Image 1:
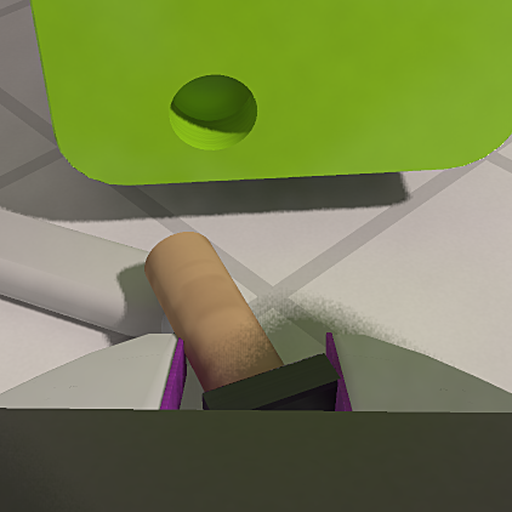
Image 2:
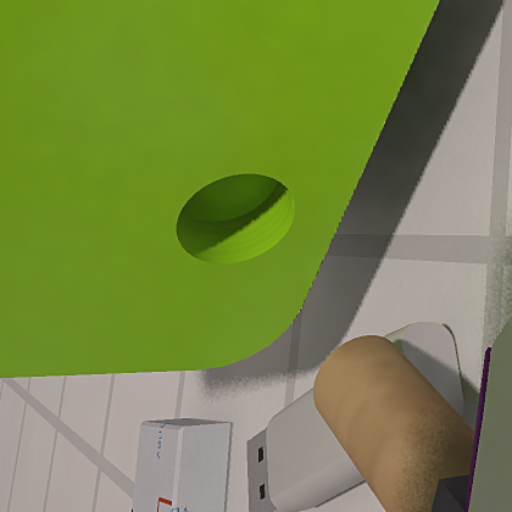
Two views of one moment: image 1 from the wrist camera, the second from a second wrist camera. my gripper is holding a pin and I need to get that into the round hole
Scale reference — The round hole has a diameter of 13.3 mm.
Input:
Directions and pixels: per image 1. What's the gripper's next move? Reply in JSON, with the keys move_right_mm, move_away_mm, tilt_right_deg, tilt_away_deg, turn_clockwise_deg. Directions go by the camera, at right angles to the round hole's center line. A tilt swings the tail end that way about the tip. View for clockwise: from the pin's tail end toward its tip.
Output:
{"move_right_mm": 6.5, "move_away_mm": -11.7, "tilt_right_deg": -19, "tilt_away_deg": 0, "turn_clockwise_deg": 0}
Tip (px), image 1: [178, 260]
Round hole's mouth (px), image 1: [213, 113]
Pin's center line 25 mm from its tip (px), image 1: [247, 384]
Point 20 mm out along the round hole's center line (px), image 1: [221, 198]
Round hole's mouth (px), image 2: [237, 219]
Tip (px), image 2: [359, 379]
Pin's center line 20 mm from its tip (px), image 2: [442, 484]
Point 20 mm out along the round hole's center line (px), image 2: [276, 345]
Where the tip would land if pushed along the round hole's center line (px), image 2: [314, 264]
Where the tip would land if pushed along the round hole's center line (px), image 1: [175, 178]

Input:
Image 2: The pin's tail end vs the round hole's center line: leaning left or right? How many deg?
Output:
Right, 9 degrees

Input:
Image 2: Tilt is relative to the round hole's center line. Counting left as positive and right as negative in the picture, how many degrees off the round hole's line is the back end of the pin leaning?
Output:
-9°
